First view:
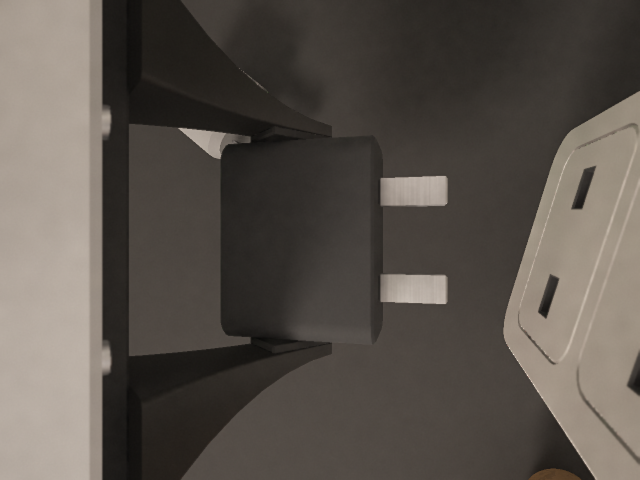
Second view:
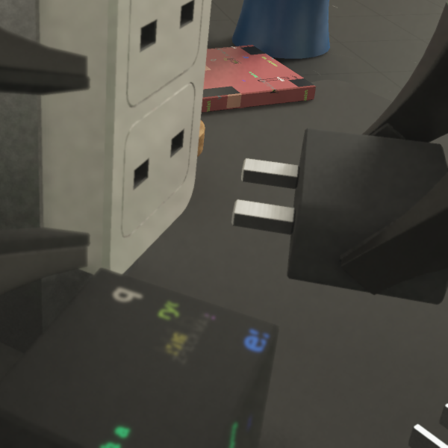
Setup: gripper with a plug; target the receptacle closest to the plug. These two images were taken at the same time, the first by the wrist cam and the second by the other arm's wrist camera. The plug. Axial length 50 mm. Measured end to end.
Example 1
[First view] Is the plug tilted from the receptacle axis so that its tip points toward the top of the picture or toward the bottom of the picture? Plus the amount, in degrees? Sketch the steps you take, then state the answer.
Tip at [447, 239]
50 mm back along its center line: [242, 239]
If it were straight, that would be at [247, 188]
The difference has a component of 51.6 px toward the bottom of the picture
At about 3.93 px/mm, that's 51.6 / 3.93 = 13.1 mm
Its tail end leans asin(13.1 / 50) = 15° that way, so its tip points toward the top of the picture
Answer: 15 deg up
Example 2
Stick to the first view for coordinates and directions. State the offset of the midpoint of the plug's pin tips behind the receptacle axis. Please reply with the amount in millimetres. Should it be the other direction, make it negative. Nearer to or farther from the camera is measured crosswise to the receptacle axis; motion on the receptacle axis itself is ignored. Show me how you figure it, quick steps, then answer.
The first view: tip at [447, 239], receptacle at [565, 243]
The second view: tip at [238, 189], receptacle at [160, 158]
Let g be the gap along the axis, d the offset away from the first view's camera, and s the offset downward in the first view
s ≈ 5.5 mm
In the first view it looks 22.1 mm out along the axis: 0.95 g + 0.3 d - 0.01 s = 22.1
In the second view it looks 2.7 mm across the axis (down is positive): 0.86 d - 0.5 s = 2.7
Solving: g = 21.3 mm, d = 6.3 mm
Answer: 6.3
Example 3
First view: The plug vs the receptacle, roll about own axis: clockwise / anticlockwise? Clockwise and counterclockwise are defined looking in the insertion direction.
anticlockwise
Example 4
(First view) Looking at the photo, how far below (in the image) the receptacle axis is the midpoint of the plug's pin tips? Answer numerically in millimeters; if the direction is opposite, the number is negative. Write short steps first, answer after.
Tip at [447, 239], receptacle at [565, 243]
Gap along the axis ≈ 21.2 mm
Pushed straight in, it lands at [547, 266]
Its miss has a component of 26.7 px toward the bottom of the picture
Scale that way ≈ 4.9 px/mm
Offset = 26.7 / 4.9 = 5.4 mm
Answer: 5.4
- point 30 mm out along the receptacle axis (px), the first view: [414, 205]
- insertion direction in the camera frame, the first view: [0.94, 0.26, -0.22]
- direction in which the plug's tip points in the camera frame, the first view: [0.97, 0.00, -0.24]
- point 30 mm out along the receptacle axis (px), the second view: [265, 187]
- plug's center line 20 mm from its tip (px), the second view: [315, 201]
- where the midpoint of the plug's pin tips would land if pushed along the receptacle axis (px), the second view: [167, 169]
